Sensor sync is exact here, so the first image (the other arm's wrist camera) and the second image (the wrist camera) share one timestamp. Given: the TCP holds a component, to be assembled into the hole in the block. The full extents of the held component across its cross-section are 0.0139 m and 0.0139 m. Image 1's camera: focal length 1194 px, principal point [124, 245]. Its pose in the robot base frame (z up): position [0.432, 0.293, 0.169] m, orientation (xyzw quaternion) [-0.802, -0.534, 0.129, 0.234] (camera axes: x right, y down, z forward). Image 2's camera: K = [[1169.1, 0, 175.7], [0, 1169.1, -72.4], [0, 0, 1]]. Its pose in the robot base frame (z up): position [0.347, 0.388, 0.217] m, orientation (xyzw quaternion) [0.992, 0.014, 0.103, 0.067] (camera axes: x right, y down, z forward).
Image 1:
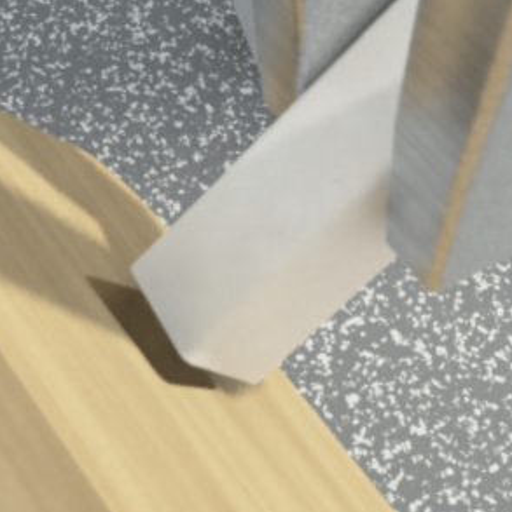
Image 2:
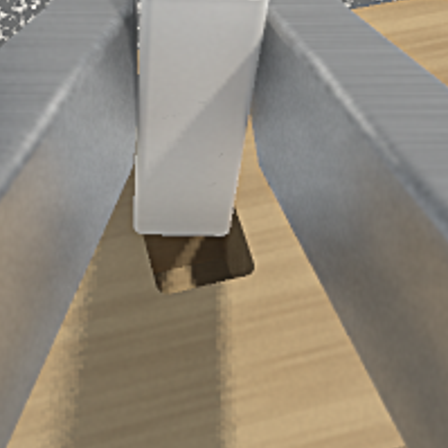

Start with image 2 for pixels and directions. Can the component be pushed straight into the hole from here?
No. Tilt the component's back end 3° to the left and 5° away from the viewer, pivoting on its tip. Roll it 14° anticlockwise, as seen from its back end. Shift the component 2.1 mm to the right and 6.9 mm toward the viewer. Then push it straight in.
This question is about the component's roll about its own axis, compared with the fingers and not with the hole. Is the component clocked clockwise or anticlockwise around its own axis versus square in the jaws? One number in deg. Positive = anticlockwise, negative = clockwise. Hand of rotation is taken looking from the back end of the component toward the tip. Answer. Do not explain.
0
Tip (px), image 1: [194, 325]
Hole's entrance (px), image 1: [152, 333]
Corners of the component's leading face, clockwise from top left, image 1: [126, 263], [203, 294], [260, 386], [184, 361]
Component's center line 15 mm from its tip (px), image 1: [293, 230]
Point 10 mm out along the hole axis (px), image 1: [223, 268]
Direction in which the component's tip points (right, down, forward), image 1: [-0.66, 0.67, 0.33]
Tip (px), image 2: [181, 191]
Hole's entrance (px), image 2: [195, 240]
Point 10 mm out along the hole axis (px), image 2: [196, 202]
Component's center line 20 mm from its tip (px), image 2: [188, 119]
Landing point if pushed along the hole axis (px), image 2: [181, 199]
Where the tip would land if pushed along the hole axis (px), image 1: [179, 338]
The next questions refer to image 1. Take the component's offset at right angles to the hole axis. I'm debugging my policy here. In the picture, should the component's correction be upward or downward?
Upward
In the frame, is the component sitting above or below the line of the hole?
Below
